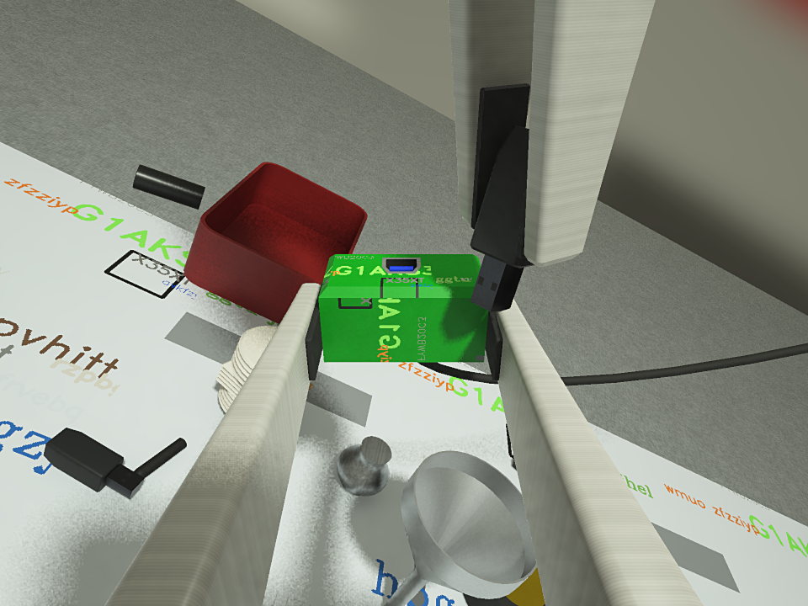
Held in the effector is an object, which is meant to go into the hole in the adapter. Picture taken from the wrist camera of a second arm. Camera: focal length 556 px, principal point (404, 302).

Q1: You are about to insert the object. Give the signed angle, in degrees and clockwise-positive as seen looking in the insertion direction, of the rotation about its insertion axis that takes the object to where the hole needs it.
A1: -40°
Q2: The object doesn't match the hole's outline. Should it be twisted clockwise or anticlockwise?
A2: anticlockwise
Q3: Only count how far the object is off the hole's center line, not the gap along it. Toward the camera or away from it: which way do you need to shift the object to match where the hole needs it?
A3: Away
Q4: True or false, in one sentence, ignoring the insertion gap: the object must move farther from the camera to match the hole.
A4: True, it must move farther from the camera.
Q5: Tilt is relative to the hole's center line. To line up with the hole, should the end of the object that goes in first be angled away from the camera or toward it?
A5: away
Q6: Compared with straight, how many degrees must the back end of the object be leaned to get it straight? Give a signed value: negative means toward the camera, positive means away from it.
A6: -10°
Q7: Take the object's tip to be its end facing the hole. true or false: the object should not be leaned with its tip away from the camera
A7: false
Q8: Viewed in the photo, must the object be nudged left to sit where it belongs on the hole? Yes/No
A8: Yes
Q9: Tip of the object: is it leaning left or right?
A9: Left.
